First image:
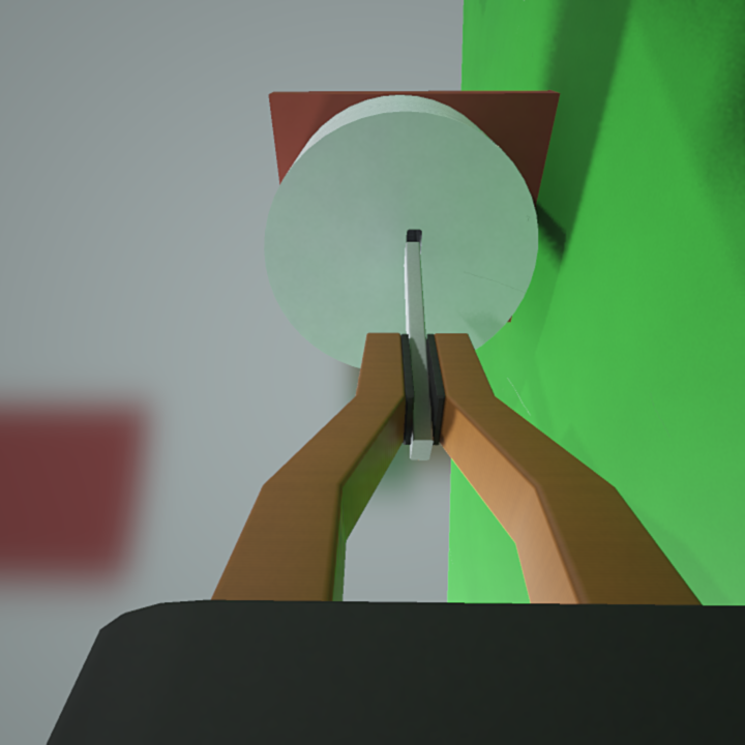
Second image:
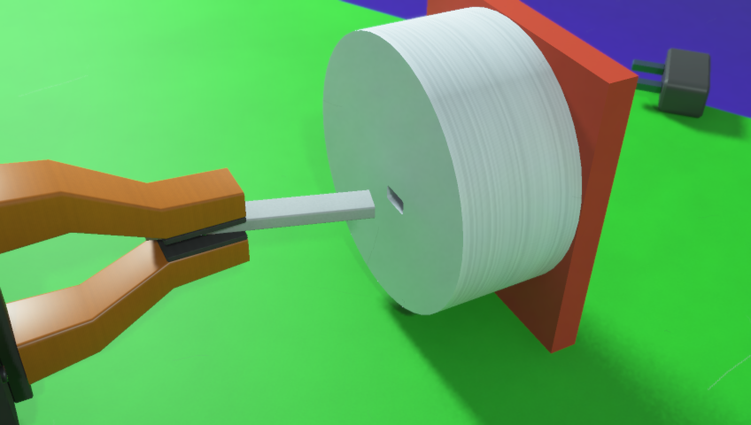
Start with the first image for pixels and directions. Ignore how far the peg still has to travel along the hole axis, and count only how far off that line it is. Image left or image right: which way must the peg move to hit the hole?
Image right
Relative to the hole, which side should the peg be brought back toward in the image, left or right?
Right
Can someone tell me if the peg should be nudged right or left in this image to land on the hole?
It should be nudged right.
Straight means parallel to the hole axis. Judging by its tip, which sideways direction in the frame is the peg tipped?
Right
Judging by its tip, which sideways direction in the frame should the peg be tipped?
Left
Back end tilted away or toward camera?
away
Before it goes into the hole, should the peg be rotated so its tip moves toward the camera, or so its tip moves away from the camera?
It should be rotated so its tip moves away from the camera.
